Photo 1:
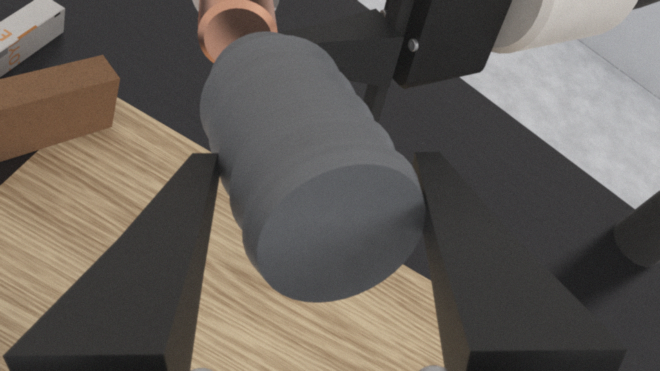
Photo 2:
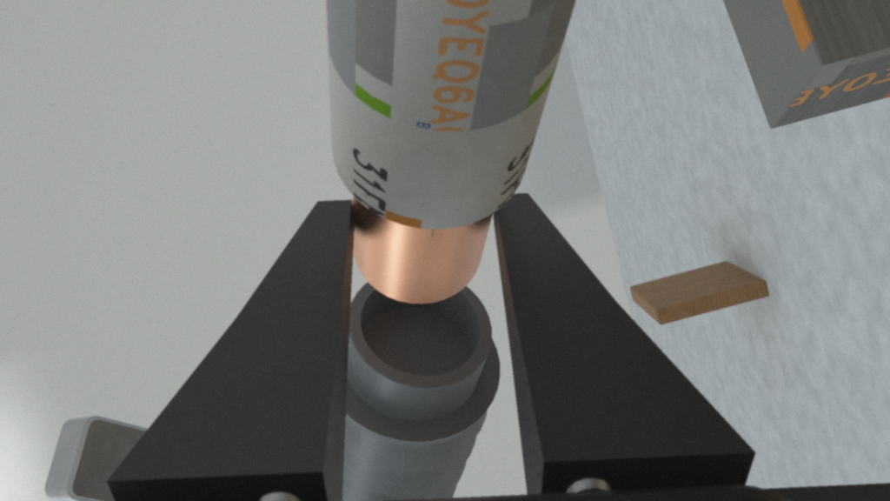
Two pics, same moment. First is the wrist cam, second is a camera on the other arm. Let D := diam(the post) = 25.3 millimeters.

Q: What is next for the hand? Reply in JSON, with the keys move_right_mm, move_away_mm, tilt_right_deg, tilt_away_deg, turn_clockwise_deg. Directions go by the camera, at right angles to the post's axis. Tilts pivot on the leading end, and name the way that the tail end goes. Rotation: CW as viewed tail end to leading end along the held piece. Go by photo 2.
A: {"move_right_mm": -2.8, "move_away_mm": 6.1, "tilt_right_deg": 4, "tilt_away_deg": 11, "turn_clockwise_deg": 0}

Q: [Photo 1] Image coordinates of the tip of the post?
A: (238,39)

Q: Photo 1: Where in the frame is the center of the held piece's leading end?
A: (261,81)

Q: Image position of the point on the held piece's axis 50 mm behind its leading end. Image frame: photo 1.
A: (312,177)

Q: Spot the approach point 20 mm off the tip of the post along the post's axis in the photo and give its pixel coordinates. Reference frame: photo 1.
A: (239,72)

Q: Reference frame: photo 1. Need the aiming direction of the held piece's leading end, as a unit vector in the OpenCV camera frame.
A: [-0.32, -0.58, 0.75]

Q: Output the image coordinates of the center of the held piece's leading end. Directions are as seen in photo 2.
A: (420,323)

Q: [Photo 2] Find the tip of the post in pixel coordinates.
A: (417,250)

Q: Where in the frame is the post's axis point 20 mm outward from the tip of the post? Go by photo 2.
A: (411,295)

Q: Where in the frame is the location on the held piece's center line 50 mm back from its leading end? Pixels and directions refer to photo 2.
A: (391,434)

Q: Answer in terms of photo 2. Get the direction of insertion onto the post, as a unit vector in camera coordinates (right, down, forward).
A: [0.09, -0.48, -0.87]

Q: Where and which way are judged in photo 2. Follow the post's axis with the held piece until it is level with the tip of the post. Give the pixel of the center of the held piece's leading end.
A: (427,279)

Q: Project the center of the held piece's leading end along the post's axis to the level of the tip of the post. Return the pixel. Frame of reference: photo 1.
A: (258,46)
